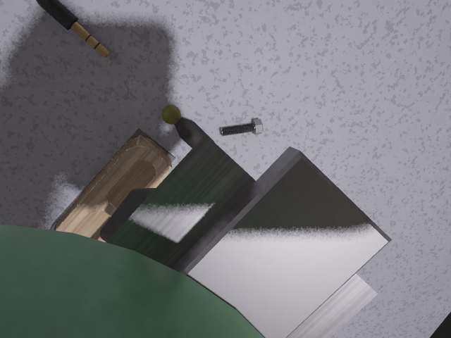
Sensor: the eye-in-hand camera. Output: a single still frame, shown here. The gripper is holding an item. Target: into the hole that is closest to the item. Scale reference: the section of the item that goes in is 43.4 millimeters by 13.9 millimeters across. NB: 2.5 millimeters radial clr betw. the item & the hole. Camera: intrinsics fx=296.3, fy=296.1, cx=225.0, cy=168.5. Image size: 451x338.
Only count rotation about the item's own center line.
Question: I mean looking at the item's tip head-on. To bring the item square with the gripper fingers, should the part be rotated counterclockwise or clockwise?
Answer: clockwise

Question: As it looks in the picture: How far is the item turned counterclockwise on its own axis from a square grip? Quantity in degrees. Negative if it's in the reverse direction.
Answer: -3

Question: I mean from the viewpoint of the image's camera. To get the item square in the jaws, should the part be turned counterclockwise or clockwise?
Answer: counterclockwise

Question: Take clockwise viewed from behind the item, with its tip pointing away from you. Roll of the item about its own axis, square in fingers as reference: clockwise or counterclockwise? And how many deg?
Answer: 3 degrees clockwise
